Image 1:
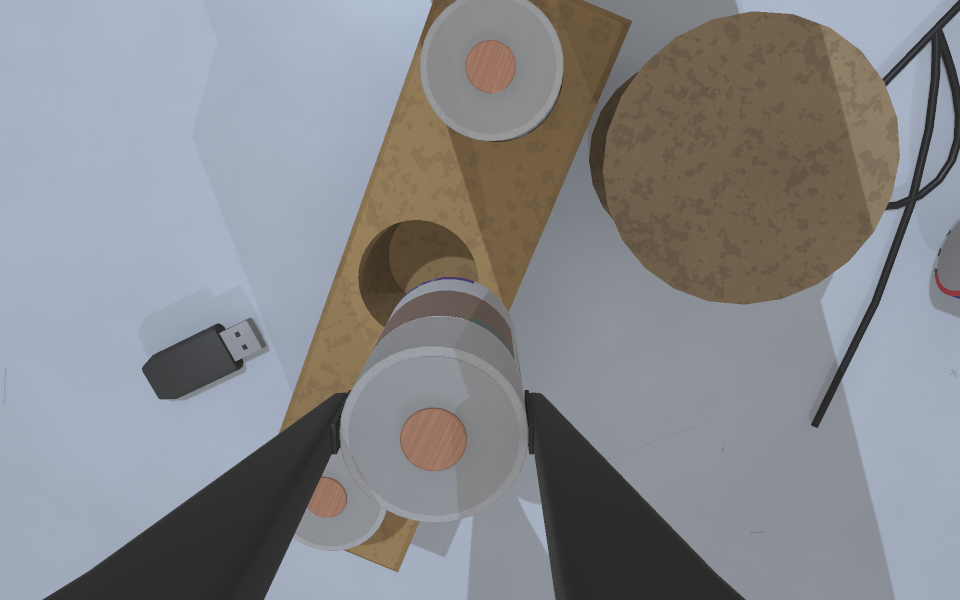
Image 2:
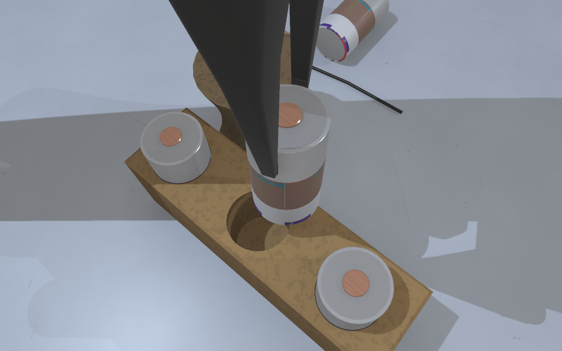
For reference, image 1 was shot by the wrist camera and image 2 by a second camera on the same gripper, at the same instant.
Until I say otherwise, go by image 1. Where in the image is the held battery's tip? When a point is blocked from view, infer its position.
(451, 339)
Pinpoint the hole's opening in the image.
(417, 280)
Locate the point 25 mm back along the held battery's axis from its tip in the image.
(445, 370)
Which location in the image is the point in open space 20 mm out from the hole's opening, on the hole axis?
(403, 296)
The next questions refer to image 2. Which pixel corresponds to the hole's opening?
(258, 219)
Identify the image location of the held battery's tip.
(286, 195)
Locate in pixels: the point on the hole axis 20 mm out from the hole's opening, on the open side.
(255, 205)
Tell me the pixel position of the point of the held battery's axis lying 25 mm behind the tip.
(286, 168)
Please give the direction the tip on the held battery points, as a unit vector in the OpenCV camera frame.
[0.00, 0.53, 0.85]
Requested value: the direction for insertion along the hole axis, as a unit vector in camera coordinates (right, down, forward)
[0.03, 0.46, 0.89]
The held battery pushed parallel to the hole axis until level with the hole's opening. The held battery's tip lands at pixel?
(287, 207)
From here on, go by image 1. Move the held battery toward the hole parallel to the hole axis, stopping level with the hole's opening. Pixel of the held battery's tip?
(458, 323)
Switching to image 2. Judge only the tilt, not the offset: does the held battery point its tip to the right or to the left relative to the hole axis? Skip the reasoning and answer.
Left
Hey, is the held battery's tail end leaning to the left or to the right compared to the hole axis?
Right
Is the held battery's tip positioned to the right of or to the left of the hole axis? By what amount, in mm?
15.8 mm right
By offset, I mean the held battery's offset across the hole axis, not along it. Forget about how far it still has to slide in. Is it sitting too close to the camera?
No
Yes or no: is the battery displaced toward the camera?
No
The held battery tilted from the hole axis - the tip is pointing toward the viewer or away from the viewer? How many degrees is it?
4° toward
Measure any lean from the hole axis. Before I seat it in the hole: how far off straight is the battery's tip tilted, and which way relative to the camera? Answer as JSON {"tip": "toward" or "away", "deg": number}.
{"tip": "toward", "deg": 4}
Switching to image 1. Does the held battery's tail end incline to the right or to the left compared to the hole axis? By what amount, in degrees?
5° right
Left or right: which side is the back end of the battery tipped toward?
Right
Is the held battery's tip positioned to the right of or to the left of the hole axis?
Right
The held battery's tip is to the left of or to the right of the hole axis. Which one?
Right
